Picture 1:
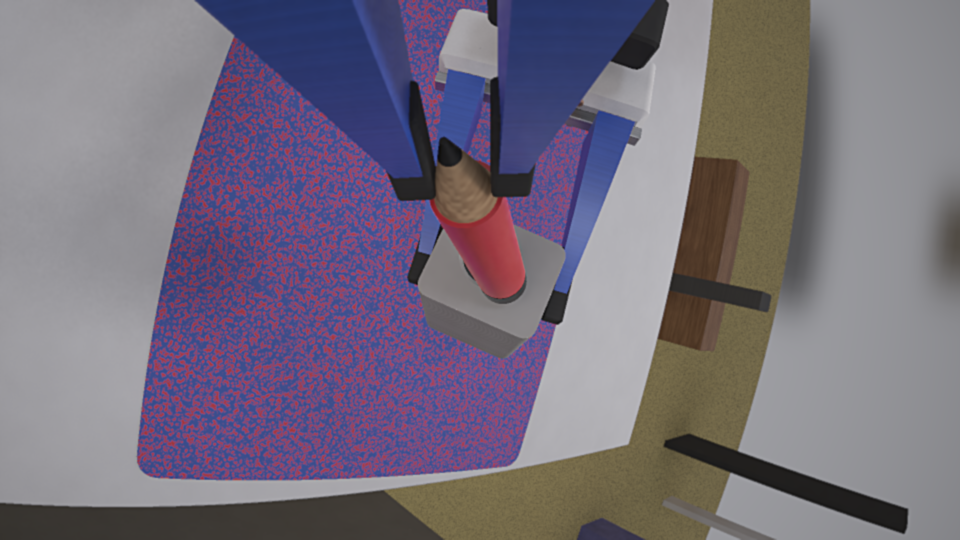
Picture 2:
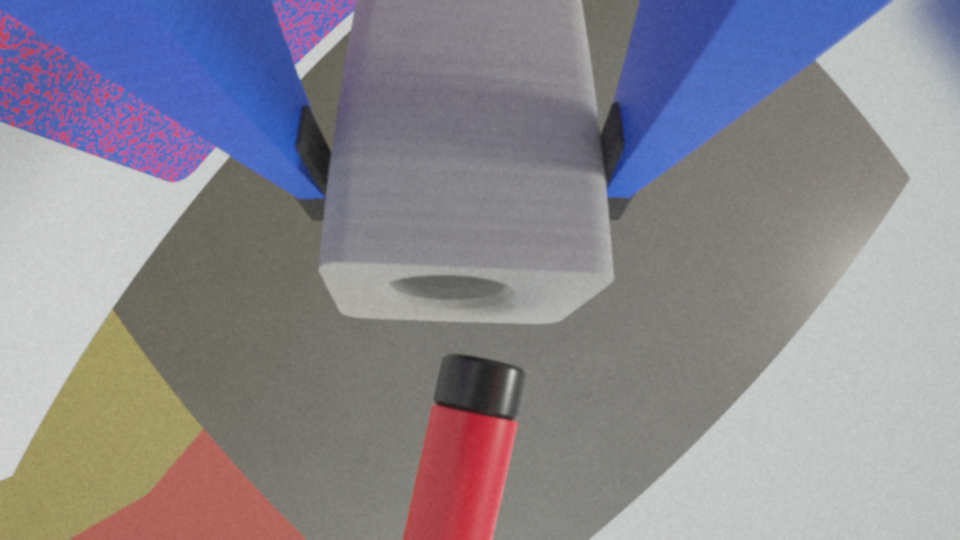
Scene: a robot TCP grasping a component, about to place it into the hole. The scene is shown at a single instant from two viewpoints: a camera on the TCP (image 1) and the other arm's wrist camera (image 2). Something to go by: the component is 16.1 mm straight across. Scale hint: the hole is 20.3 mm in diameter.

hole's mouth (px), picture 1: (490, 257)
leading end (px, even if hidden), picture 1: (503, 281)
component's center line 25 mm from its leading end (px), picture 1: (495, 261)
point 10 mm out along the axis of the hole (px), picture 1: (492, 250)
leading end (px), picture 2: (485, 361)
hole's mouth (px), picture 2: (447, 294)
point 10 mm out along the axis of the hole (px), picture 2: (446, 351)
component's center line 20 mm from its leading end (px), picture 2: (463, 466)
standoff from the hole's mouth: 10 mm
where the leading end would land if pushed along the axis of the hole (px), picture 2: (485, 307)
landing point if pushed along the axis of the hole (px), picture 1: (500, 288)
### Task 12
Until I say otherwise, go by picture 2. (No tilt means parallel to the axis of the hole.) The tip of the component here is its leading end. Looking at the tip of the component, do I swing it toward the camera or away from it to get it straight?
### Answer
Away
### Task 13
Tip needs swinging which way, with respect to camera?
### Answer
Away from the camera.
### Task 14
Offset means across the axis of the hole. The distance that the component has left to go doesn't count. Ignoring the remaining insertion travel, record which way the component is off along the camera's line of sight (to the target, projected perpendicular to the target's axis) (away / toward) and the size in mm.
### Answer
Away, 10 mm
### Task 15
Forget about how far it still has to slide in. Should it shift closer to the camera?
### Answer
Yes
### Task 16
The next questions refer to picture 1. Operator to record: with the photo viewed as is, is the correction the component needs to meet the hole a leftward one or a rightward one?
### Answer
Leftward
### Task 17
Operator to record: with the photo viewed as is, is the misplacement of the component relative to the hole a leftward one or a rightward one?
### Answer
Rightward
